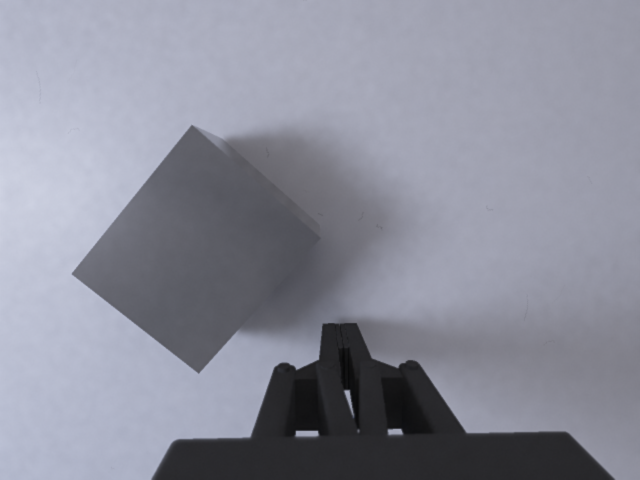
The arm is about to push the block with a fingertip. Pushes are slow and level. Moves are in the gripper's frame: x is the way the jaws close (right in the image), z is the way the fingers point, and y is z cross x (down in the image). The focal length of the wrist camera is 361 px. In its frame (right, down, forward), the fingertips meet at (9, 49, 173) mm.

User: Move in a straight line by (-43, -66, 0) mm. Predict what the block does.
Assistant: It slides, and turns counterclockwise by about 40° (seen from above).

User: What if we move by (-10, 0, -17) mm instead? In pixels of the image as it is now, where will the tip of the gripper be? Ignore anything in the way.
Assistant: (318, 360)

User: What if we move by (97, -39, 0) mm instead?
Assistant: (547, 259)
